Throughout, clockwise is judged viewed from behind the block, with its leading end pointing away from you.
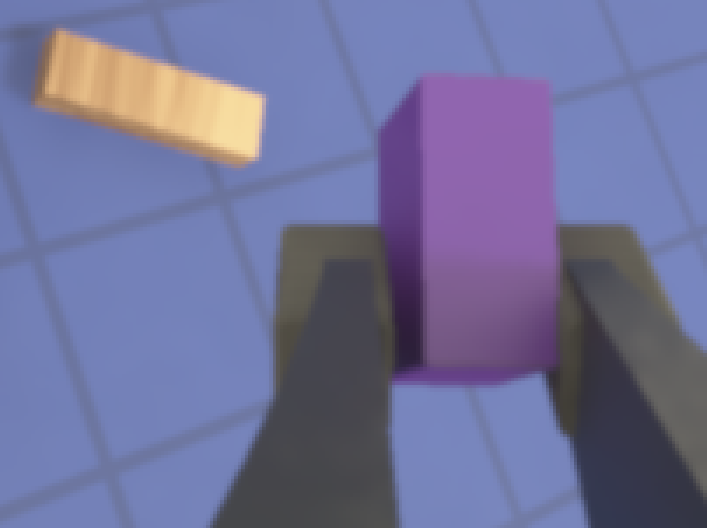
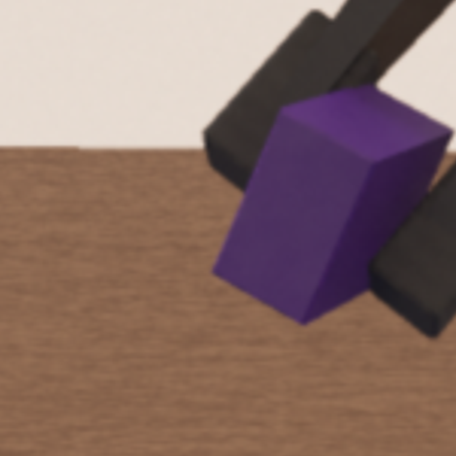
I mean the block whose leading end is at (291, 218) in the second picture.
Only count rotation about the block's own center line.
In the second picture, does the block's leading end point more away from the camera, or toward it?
toward

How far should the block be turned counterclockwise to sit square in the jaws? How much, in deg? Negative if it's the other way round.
+9
